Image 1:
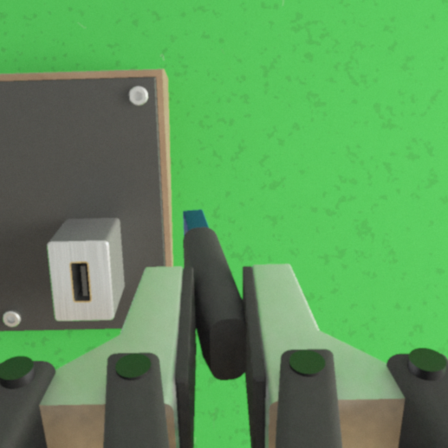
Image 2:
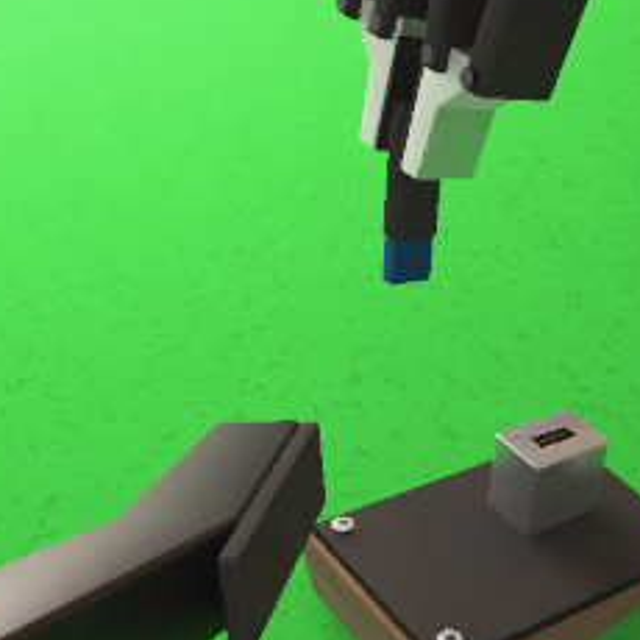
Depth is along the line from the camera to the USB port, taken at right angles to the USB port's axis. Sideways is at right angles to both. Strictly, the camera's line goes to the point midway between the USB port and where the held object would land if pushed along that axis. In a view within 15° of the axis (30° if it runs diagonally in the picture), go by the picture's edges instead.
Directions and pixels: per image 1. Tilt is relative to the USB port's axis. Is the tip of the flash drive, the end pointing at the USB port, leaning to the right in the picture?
No
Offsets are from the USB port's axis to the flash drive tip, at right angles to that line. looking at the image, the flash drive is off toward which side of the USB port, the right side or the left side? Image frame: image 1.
the right side
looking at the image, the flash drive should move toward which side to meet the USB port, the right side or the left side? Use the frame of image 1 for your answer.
the left side
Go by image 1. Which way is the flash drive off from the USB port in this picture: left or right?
right
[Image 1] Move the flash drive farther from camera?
Yes
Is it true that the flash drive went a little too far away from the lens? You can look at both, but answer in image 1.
No
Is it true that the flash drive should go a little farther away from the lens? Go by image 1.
Yes
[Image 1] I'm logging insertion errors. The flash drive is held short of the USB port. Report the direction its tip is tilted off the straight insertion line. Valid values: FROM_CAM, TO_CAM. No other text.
TO_CAM
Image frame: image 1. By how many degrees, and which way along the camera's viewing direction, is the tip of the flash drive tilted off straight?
2° toward the camera
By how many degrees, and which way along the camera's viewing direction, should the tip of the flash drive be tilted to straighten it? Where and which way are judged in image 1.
2° away from the camera
